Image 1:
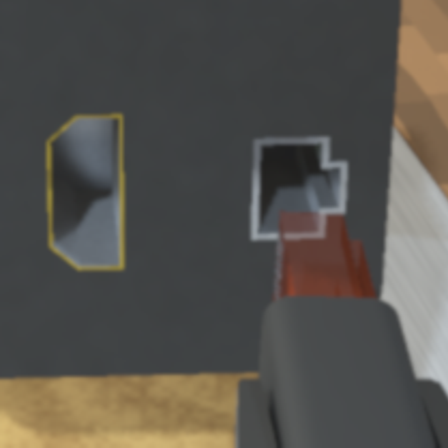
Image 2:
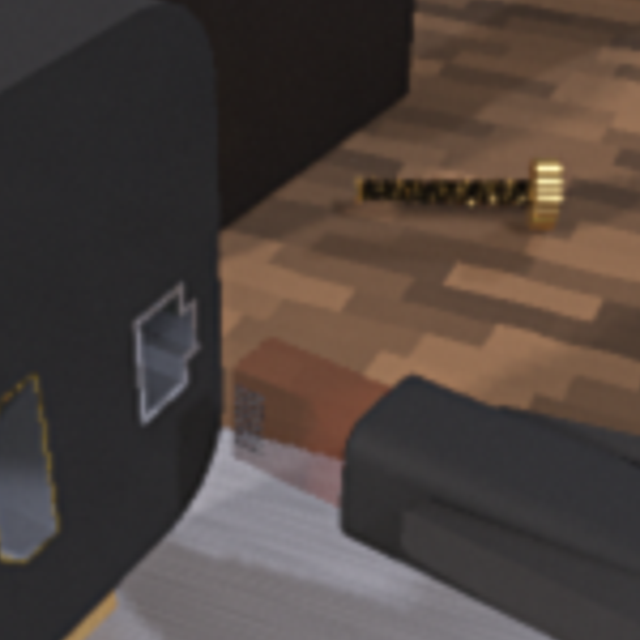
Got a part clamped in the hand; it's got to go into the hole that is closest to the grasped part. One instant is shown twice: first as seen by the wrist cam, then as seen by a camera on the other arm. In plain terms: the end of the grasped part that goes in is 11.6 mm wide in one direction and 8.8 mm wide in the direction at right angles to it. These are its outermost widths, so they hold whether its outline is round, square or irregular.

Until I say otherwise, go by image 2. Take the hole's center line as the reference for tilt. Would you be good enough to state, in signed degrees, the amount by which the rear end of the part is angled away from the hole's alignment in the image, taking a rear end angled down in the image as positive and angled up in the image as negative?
+3°
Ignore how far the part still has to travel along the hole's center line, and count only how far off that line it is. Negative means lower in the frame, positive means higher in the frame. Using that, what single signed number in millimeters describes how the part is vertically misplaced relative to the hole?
-0.7 mm
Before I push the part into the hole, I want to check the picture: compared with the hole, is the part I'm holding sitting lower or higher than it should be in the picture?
lower
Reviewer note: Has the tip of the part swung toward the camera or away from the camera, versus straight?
The tip has swung 2° away from the camera.
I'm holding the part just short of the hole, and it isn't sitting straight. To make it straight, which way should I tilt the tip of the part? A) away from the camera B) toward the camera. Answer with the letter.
B
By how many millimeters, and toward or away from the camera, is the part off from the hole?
0.7 mm away from the camera.
